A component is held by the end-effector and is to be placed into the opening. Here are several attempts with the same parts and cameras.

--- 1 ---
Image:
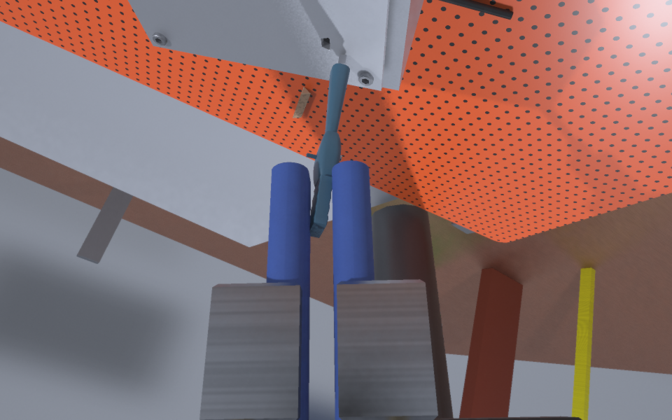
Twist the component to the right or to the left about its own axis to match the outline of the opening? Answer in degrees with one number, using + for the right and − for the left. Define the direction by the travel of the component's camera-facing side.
-16

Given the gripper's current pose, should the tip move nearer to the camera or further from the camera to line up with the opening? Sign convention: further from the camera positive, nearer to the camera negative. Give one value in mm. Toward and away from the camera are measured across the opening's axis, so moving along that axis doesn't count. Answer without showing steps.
-3

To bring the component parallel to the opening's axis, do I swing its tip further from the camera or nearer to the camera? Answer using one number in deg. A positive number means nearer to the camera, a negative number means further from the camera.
6

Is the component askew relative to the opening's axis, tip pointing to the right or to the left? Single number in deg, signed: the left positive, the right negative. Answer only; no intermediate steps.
8
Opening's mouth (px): [325, 43]
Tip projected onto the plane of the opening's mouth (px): [342, 56]
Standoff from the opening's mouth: 1 mm

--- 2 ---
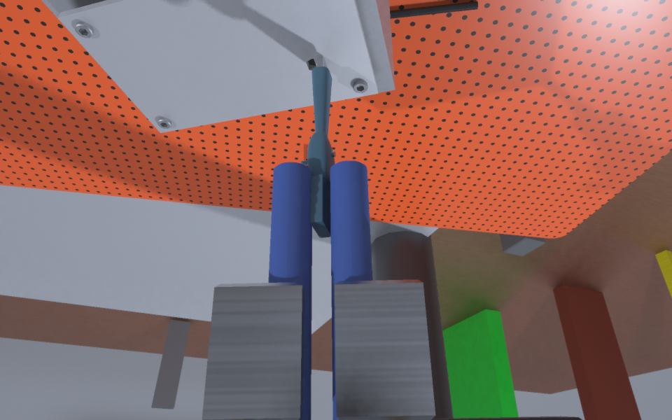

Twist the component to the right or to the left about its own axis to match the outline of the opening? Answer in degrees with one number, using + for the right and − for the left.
-1

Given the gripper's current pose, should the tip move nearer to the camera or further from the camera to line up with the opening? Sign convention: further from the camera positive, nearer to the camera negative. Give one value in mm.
2

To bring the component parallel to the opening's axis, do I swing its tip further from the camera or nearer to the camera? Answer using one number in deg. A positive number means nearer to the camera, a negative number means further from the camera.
-2

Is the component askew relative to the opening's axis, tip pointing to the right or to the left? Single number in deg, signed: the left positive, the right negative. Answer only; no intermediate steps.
2
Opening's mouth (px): [311, 65]
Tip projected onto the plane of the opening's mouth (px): [322, 62]
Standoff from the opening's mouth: 0 mm

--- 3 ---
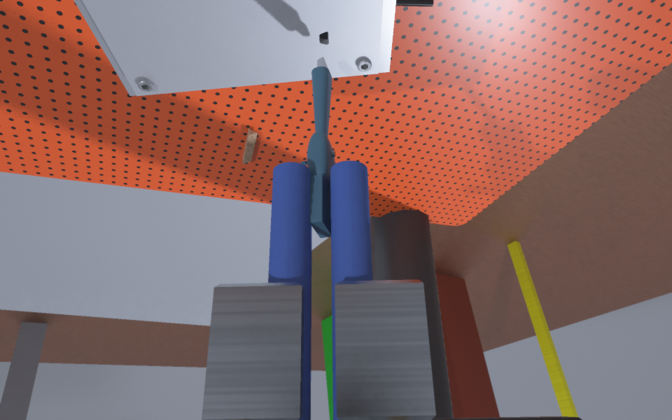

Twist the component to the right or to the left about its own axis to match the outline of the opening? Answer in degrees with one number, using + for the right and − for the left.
14

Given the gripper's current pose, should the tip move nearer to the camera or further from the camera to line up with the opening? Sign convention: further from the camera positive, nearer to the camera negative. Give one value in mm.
-3

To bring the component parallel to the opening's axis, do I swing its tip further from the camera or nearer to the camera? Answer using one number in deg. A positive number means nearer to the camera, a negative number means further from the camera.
0

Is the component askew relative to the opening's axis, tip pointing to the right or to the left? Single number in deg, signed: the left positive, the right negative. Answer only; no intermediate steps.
-5
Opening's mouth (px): [323, 38]
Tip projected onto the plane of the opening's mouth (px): [320, 46]
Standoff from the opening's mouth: 8 mm

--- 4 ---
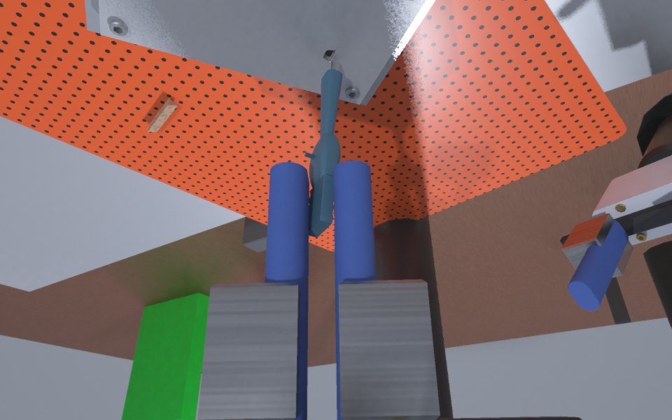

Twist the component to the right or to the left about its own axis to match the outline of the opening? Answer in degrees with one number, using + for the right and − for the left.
-4

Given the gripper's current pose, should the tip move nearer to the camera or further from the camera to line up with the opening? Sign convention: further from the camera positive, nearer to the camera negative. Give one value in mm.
-3

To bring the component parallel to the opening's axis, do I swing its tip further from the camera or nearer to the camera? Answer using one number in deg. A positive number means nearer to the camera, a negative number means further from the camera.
2

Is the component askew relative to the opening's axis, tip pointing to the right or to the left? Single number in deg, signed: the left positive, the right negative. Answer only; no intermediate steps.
-4
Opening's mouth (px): [328, 55]
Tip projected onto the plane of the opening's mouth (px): [332, 61]
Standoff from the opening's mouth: 2 mm

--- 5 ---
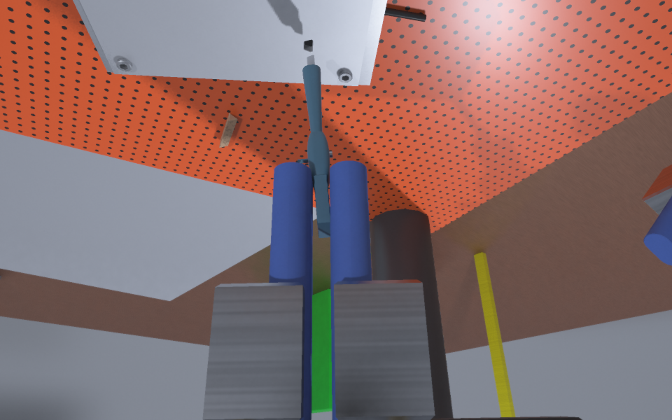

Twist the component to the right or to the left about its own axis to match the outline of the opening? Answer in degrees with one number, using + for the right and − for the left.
5

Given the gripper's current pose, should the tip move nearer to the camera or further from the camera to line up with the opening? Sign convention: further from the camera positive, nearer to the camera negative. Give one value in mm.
1

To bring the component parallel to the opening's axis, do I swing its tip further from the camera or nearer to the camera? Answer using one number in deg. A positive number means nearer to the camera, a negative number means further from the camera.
0

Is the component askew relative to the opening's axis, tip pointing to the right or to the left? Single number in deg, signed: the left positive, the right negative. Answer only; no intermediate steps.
4
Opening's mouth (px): [308, 45]
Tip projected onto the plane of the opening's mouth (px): [311, 44]
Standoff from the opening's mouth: 8 mm

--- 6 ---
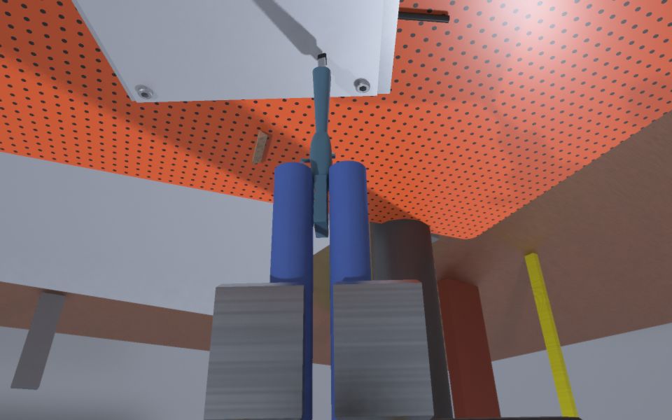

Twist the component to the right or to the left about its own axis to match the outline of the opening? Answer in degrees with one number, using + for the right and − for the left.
0

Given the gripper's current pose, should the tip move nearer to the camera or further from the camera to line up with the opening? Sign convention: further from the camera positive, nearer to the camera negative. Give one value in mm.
0

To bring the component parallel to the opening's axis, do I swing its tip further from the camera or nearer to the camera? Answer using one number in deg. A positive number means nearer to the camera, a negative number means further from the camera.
0

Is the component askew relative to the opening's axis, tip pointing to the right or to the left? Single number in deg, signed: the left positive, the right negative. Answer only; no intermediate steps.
0
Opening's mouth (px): [321, 59]
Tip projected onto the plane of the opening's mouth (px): [321, 59]
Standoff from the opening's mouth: 2 mm

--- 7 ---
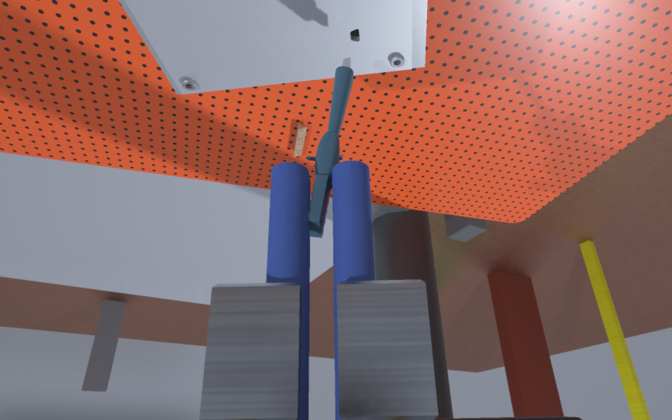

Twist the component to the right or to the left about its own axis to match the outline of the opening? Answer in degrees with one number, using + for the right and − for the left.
-6

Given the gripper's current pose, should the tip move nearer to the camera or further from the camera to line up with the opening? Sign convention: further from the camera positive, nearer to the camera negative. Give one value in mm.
-2

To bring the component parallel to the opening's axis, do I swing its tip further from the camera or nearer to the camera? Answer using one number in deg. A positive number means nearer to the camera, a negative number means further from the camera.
0

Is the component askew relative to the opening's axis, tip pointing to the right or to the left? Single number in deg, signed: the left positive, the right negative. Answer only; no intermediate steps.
-9
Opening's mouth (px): [354, 35]
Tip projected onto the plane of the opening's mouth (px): [346, 40]
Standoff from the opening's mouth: 11 mm

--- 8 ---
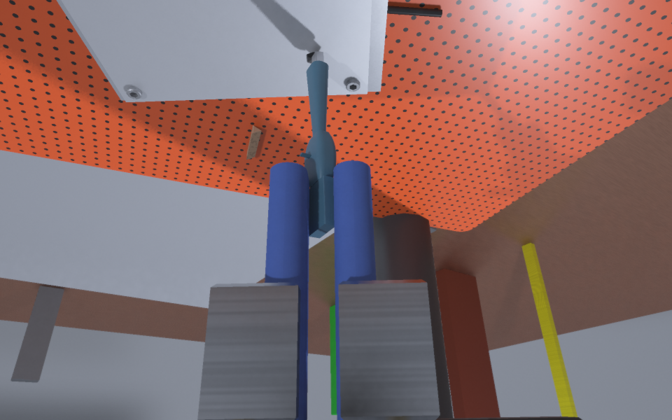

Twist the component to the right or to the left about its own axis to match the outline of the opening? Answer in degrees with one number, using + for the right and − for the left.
-30

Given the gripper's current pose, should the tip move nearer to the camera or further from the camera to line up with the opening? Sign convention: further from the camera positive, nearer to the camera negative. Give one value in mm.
2

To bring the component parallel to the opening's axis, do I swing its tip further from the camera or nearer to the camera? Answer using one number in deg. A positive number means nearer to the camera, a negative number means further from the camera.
-3

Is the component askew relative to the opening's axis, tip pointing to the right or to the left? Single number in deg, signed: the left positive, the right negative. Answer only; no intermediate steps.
1
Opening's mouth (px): [311, 58]
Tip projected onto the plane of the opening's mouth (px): [316, 52]
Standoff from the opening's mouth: 1 mm
